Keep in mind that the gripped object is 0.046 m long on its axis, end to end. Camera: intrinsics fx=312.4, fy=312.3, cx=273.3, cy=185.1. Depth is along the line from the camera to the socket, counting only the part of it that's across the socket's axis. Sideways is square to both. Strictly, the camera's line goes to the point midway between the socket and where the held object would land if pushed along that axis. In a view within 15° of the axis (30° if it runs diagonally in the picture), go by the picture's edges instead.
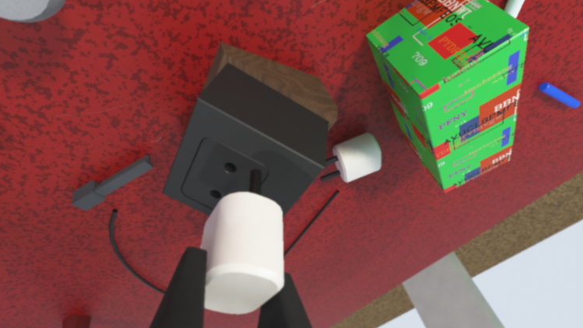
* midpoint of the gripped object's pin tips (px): (245,186)
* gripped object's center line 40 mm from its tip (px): (237,278)
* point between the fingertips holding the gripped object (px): (238,264)
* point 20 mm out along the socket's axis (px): (207,212)
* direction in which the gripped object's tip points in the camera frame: [0.00, -0.72, 0.69]
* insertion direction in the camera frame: [0.17, -0.63, 0.76]
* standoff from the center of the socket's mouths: 11.6 mm
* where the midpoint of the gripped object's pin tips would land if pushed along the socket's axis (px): (252,170)

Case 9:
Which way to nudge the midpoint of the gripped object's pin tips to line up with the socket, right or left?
left

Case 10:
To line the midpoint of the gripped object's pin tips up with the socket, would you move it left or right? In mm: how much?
left, 10.0 mm

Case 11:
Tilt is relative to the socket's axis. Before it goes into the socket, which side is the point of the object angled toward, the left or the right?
It's angled toward the left.

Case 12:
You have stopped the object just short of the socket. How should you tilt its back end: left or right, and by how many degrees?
Left, 11°

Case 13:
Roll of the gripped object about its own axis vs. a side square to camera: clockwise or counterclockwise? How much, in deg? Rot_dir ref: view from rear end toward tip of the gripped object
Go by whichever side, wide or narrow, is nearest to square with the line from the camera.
clockwise, 21°

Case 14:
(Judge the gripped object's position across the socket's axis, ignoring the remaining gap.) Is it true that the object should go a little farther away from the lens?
Yes

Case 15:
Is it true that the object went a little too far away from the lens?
No

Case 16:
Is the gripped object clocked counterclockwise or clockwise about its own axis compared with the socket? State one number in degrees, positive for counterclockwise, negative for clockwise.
-2
